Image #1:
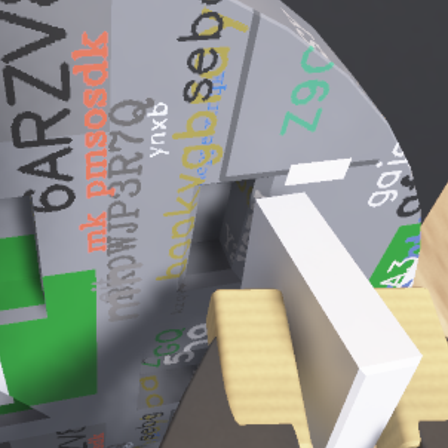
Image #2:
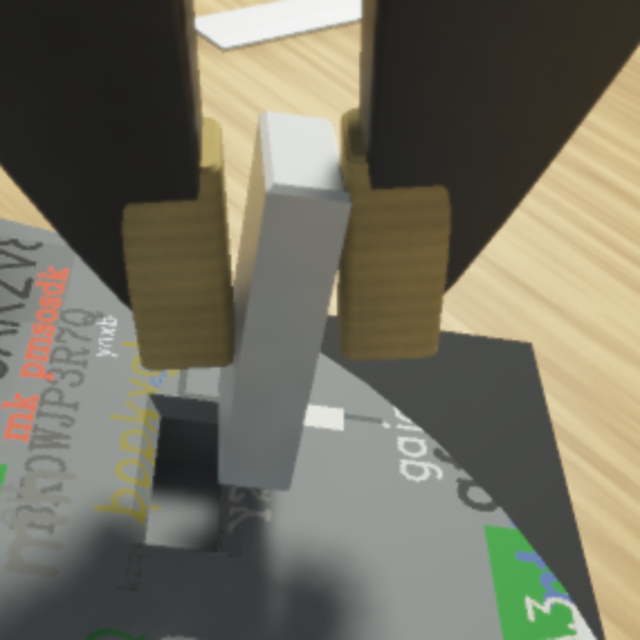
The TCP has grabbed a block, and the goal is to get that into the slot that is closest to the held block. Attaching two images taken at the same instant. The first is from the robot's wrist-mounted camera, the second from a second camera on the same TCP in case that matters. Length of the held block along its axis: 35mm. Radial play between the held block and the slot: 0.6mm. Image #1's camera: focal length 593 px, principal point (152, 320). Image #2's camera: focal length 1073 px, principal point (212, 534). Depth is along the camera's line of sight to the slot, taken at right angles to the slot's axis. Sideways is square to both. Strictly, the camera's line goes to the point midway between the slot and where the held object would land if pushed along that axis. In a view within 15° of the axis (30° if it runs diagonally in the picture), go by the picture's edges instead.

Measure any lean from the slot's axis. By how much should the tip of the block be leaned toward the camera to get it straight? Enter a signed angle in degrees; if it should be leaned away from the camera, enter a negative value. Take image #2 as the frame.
-8°
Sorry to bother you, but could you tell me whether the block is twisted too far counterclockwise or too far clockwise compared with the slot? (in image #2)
Counterclockwise
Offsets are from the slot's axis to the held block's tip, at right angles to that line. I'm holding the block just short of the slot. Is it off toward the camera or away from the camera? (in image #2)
It's off away from the camera.
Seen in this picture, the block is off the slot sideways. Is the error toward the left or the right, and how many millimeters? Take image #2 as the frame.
Toward the right, 6 mm
